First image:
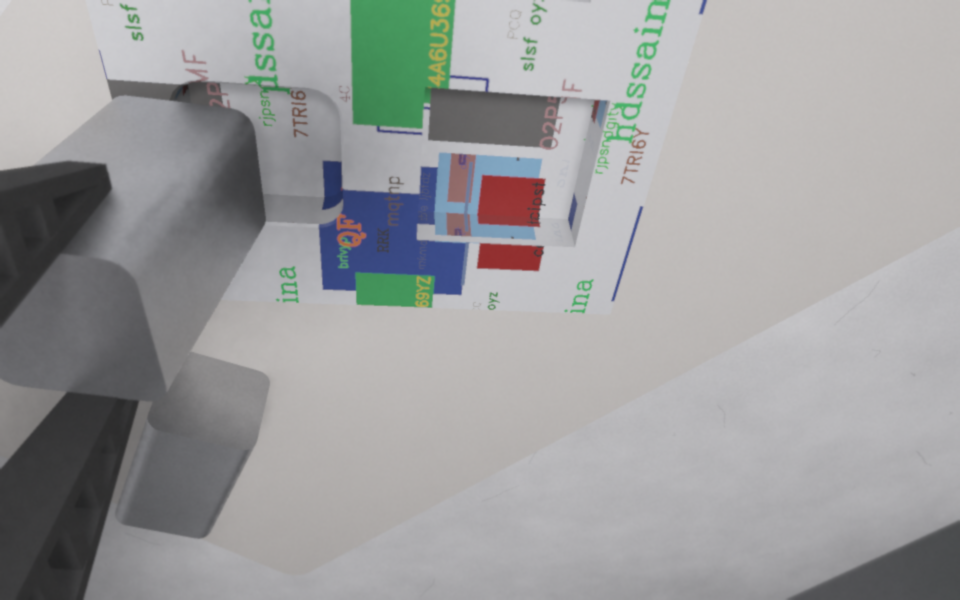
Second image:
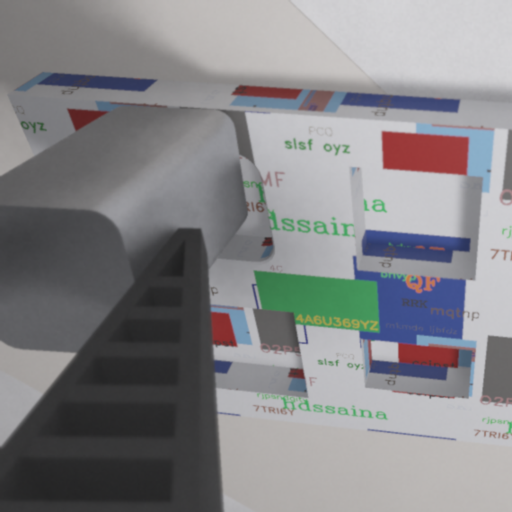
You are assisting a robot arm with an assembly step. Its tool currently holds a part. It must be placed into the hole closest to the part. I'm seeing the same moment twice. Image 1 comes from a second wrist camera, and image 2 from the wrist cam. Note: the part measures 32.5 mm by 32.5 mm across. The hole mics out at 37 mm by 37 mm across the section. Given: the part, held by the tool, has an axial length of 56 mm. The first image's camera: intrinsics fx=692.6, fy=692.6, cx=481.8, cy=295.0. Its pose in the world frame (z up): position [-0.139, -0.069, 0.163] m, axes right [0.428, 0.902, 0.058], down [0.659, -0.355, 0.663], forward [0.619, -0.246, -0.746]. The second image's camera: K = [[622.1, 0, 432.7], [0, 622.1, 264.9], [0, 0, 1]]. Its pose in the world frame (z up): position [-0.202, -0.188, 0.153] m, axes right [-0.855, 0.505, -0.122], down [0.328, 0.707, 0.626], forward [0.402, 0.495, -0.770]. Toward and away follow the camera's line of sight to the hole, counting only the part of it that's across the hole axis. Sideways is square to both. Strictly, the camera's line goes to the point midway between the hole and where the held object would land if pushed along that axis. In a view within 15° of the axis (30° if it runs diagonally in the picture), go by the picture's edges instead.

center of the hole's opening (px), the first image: [262, 160]
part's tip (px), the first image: [191, 168]
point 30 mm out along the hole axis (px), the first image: [236, 235]
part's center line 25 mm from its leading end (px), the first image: [142, 226]
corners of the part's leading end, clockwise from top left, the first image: [104, 93], [252, 110], [267, 234], [137, 218]
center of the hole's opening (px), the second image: [203, 209]
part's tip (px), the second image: [181, 168]
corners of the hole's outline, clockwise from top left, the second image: [121, 145], [255, 156], [276, 265], [158, 254]
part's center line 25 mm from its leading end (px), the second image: [134, 210]
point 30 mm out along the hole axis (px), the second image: [154, 276]
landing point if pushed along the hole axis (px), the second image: [187, 160]
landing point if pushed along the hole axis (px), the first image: [195, 159]
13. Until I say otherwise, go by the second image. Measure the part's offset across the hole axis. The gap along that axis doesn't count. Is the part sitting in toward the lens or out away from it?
in
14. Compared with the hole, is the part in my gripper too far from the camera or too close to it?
It's too close to the camera.
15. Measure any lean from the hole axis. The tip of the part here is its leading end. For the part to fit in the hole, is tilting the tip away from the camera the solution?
No
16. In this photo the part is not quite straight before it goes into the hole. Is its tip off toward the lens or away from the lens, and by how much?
Away from the lens, 7°
